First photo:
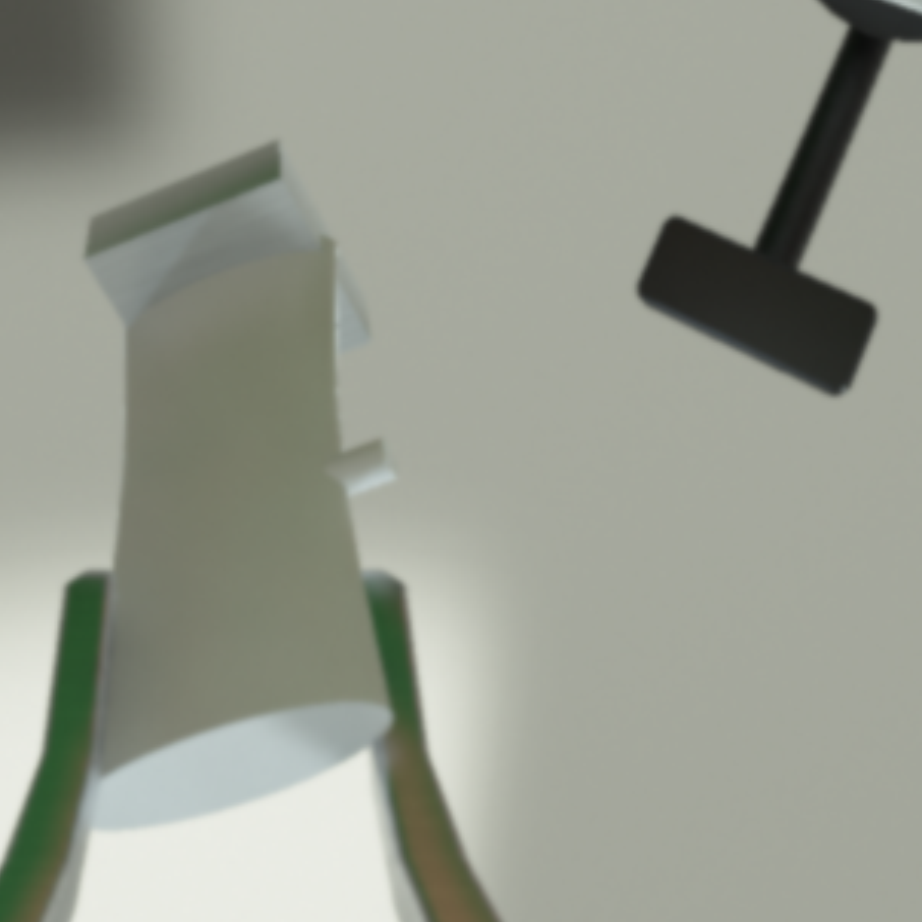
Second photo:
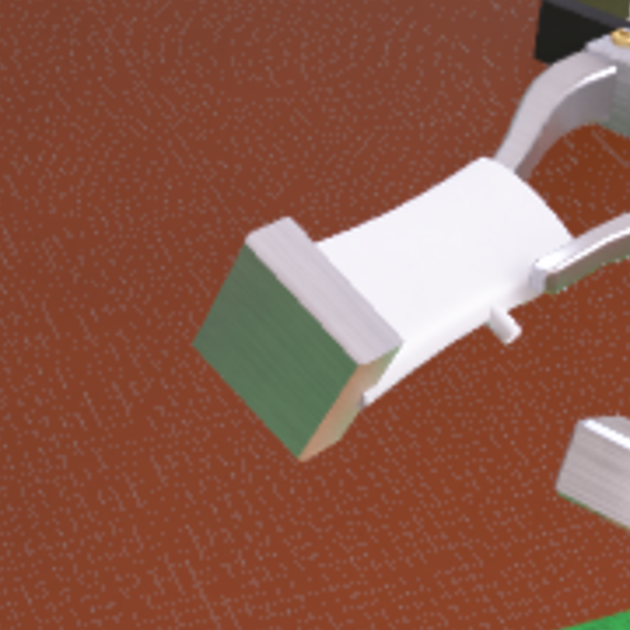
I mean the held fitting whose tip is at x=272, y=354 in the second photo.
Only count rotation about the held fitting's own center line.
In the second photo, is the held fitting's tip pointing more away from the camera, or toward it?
toward
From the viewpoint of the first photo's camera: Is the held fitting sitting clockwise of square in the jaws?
no
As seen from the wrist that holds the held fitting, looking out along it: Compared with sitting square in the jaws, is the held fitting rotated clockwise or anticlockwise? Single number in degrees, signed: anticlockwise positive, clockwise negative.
26
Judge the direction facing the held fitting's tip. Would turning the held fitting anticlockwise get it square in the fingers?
yes
